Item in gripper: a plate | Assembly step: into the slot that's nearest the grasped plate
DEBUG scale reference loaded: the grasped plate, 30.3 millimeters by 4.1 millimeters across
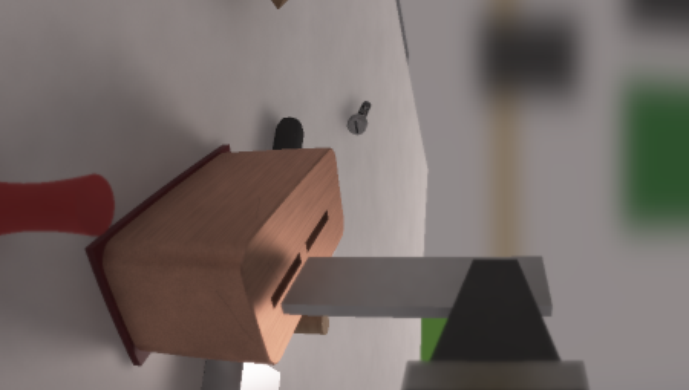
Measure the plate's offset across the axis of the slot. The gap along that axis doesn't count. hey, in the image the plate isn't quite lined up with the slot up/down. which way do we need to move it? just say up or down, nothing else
up
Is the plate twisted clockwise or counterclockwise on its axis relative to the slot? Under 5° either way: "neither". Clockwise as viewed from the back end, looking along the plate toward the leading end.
neither
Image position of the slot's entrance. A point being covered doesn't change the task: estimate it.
(287, 279)
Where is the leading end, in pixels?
(296, 283)
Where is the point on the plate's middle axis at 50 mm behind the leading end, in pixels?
(440, 285)
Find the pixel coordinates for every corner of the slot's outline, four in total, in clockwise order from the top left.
(299, 251), (301, 262), (273, 310), (270, 298)
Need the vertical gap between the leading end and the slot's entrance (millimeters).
5.1 mm
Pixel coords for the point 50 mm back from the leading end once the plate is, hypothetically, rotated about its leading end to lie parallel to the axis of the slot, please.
(440, 285)
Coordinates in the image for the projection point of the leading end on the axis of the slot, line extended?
(300, 279)
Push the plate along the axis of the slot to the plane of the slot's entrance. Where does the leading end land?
(282, 283)
